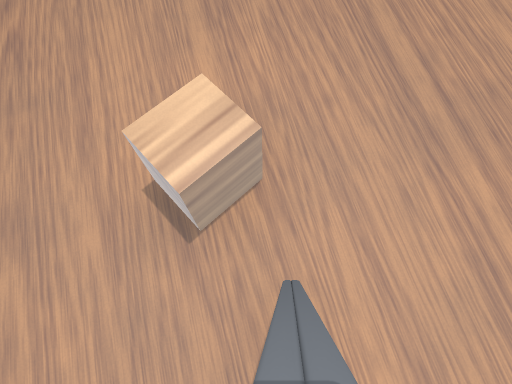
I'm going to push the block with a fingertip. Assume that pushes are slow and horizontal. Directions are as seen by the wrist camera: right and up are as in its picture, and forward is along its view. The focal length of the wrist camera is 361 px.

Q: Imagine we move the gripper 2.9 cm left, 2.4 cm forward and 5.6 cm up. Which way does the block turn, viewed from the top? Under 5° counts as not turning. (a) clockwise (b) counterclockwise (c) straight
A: b

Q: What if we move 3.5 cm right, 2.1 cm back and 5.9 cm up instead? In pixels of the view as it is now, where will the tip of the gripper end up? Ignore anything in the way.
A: [402, 125]

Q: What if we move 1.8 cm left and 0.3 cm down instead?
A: [244, 293]
